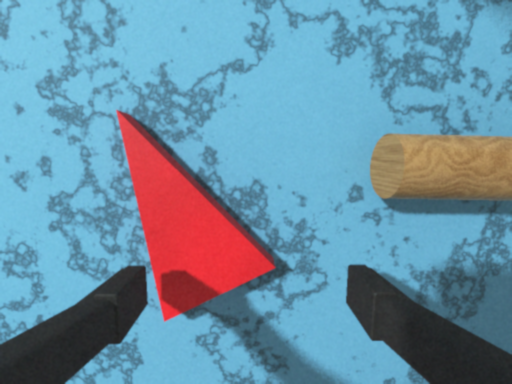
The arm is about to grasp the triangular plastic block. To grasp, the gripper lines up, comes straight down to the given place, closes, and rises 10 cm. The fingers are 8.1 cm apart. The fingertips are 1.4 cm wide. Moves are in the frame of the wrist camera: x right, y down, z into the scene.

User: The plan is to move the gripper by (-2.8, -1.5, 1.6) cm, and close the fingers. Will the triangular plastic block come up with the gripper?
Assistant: Yes.

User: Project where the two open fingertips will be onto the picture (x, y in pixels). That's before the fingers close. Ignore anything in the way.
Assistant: (102, 239) and (275, 239)
